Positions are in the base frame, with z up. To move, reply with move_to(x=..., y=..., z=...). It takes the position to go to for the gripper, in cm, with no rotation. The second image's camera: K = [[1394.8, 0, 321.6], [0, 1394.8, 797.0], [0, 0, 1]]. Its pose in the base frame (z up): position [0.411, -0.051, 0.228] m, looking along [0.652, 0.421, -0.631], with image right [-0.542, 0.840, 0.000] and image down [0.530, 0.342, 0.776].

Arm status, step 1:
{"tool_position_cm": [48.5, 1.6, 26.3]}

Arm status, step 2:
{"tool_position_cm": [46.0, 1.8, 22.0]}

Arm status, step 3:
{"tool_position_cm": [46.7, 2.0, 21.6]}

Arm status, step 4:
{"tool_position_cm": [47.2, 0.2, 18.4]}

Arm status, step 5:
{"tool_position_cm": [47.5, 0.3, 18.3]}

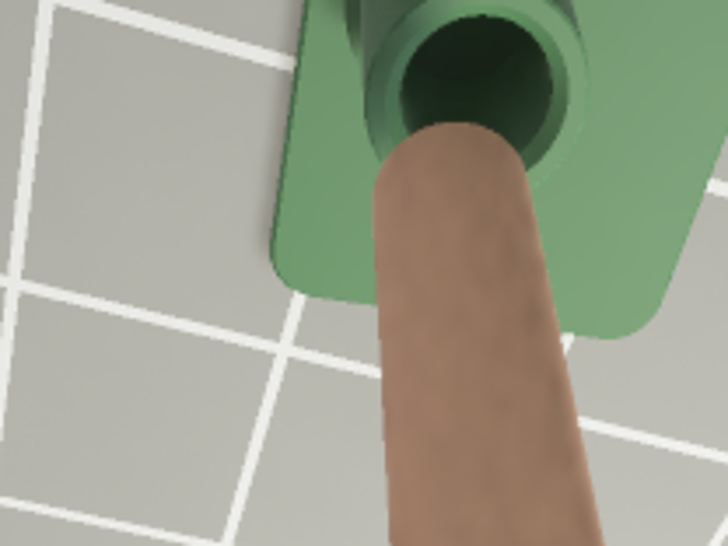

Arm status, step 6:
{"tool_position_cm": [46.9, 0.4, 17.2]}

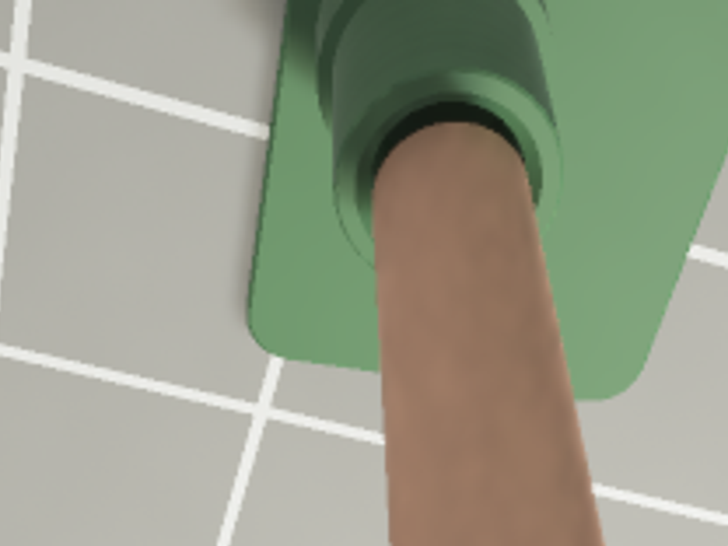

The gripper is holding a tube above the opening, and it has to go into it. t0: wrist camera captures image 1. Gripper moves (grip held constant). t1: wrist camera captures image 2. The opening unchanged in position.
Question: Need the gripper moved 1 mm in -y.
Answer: move_to(x=46.9, y=0.3, z=17.2)
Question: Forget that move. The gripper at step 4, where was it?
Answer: [47.2, 0.2, 18.4]
